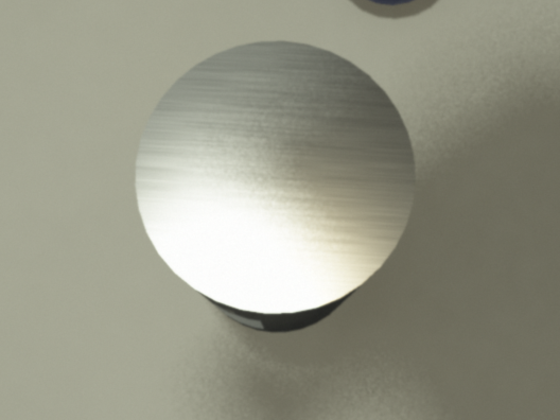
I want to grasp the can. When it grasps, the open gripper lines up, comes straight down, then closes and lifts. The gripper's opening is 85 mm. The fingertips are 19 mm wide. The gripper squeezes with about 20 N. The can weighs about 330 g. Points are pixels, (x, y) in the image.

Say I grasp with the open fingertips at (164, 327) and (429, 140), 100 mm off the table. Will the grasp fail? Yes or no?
No
